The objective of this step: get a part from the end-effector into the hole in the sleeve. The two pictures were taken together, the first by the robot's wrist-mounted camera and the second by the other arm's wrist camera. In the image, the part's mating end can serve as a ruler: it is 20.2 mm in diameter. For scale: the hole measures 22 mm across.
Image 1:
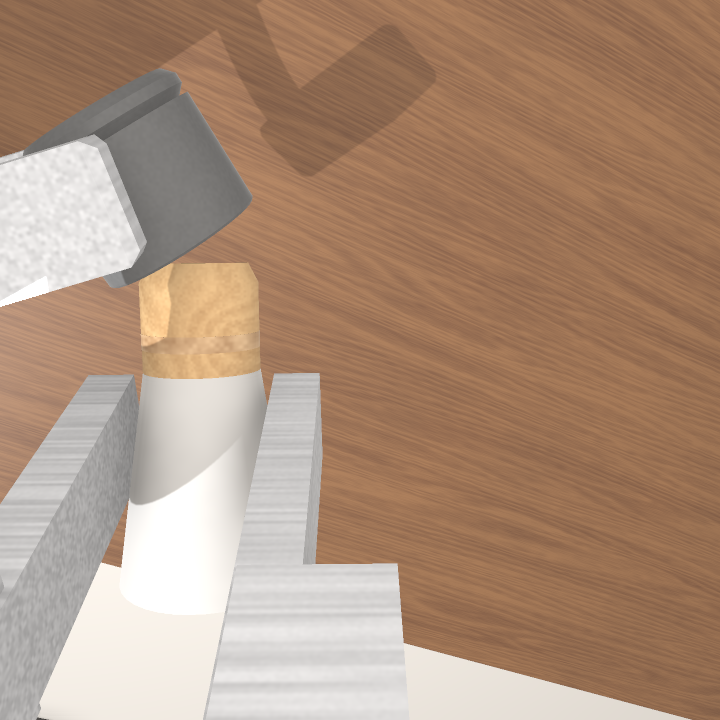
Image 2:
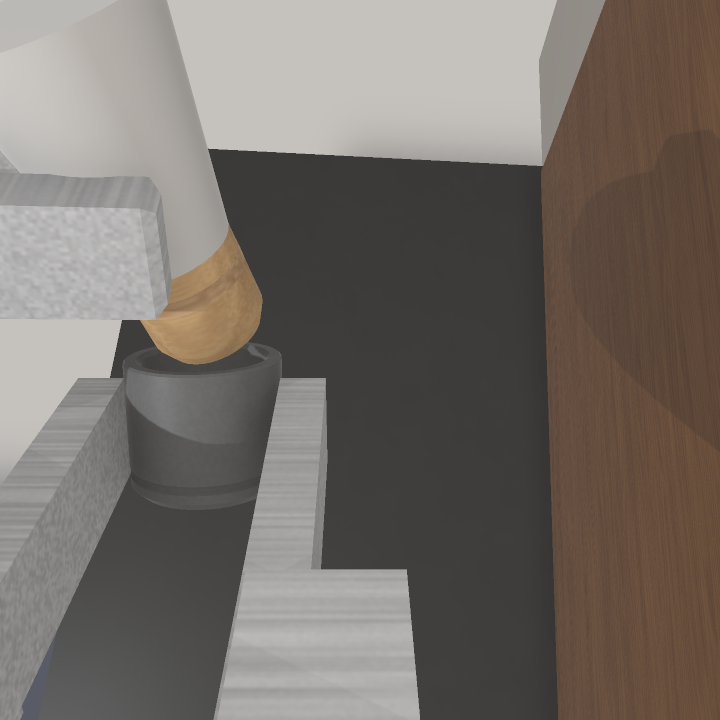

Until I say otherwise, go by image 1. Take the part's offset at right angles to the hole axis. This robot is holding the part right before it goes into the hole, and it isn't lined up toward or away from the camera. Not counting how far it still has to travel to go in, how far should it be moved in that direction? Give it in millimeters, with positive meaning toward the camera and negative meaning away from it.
+2.4 mm
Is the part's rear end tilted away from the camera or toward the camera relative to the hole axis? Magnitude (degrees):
Toward, 9 deg
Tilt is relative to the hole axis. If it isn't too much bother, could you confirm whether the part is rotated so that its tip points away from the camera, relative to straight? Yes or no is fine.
Yes
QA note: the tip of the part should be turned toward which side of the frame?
Left
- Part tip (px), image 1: [198, 263]
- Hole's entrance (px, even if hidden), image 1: [182, 241]
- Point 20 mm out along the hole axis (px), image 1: [248, 337]
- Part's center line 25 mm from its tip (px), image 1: [203, 405]
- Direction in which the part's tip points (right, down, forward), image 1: [-0.01, -0.99, -0.13]
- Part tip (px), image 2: [215, 330]
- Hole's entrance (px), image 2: [203, 356]
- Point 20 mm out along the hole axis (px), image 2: [198, 243]
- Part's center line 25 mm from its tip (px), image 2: [151, 212]
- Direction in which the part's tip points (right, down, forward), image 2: [0.27, 0.71, 0.65]
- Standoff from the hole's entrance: 4.8 mm
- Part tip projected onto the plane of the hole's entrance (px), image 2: [216, 356]
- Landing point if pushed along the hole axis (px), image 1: [182, 239]
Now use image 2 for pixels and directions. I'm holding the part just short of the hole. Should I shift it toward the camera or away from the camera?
I should shift it away from the camera.
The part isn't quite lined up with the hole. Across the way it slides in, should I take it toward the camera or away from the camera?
away
